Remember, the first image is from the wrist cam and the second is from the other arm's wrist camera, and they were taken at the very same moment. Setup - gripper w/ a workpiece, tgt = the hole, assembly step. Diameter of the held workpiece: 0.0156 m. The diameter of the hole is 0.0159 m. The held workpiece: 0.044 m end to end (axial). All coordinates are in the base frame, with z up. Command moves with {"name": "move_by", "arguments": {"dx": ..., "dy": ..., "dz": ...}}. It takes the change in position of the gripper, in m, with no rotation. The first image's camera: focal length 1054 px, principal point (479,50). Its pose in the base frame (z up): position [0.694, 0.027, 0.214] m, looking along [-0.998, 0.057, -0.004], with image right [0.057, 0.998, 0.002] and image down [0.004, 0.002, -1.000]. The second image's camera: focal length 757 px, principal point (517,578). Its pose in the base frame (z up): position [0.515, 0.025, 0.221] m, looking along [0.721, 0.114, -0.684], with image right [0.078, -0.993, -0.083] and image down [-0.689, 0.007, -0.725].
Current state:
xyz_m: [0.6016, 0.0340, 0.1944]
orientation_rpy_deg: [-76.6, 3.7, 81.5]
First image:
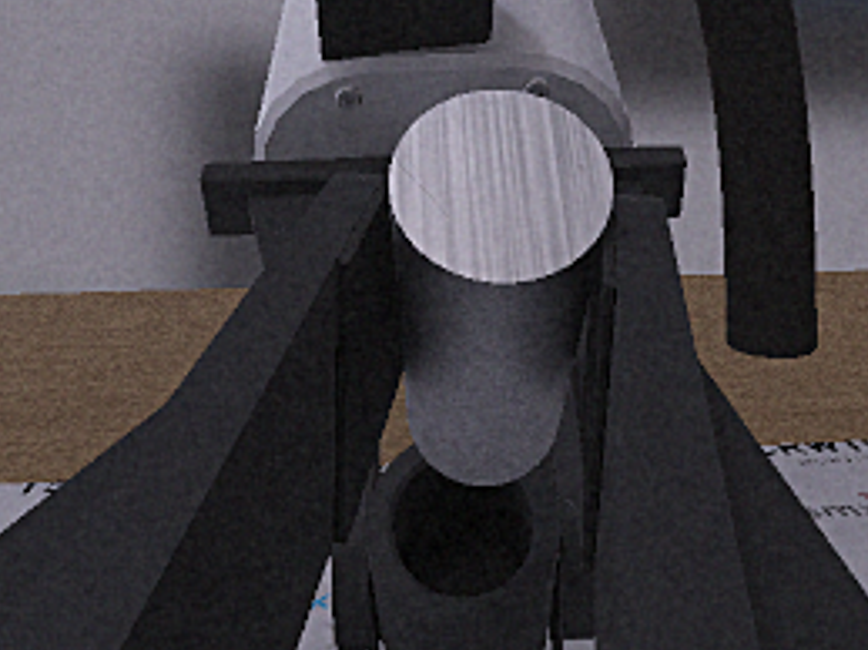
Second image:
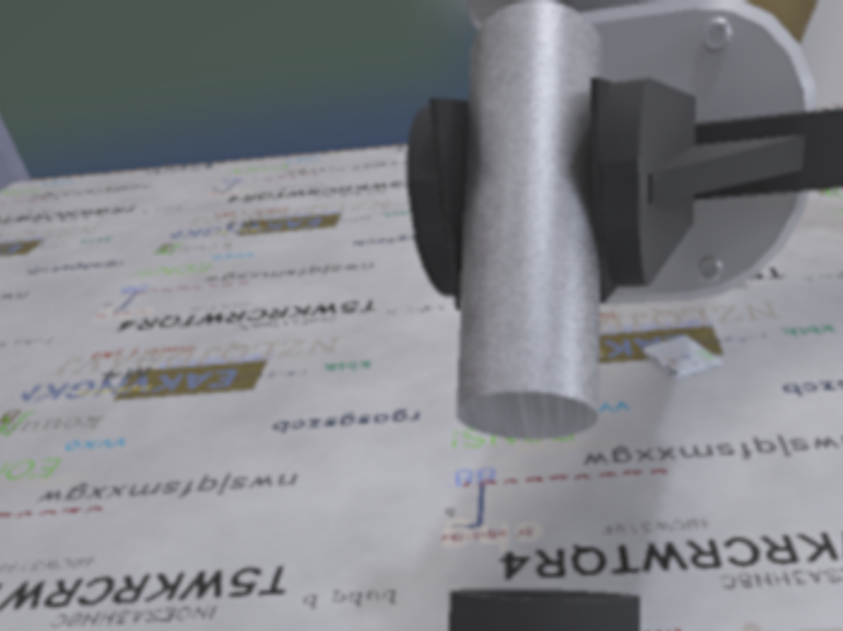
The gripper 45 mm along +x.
{"name": "move_by", "arguments": {"dx": 0.0450, "dy": 0.0000, "dz": 0.0000}}
